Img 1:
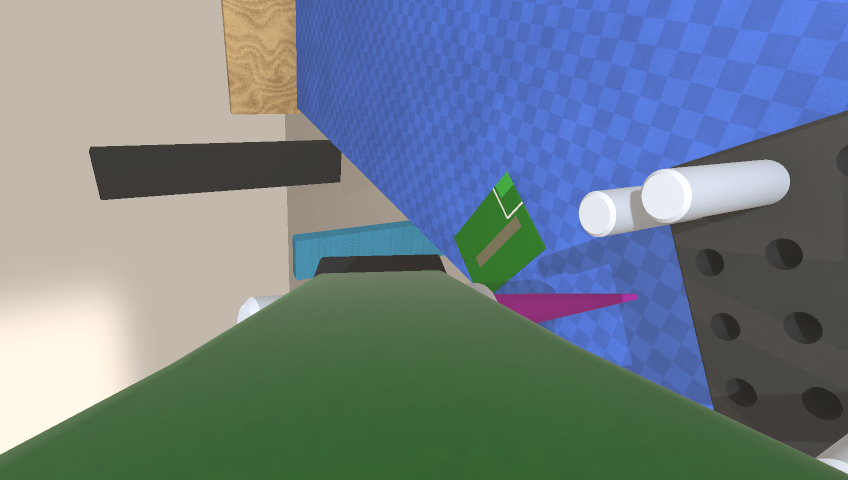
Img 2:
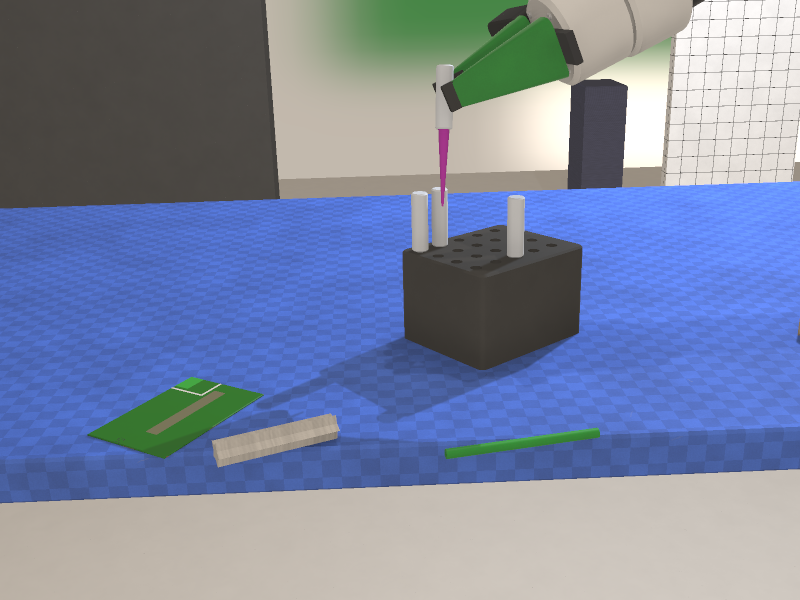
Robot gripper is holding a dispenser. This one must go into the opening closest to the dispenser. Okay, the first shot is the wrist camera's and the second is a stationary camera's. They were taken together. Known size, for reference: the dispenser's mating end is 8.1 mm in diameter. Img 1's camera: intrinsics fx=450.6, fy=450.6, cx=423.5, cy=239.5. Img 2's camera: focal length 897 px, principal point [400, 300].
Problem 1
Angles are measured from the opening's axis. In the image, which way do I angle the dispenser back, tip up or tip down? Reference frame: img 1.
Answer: Tip up
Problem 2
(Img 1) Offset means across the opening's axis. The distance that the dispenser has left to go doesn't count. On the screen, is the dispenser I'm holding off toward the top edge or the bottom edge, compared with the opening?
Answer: bottom
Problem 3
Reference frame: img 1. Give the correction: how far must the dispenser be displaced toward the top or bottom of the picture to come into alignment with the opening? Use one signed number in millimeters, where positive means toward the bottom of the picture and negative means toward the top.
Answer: -3.7 mm
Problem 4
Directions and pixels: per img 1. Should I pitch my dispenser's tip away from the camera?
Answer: No.
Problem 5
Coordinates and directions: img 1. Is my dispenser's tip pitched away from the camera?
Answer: Yes.
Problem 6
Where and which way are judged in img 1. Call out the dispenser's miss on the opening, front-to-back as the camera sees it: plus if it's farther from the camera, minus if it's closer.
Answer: -1.0 mm
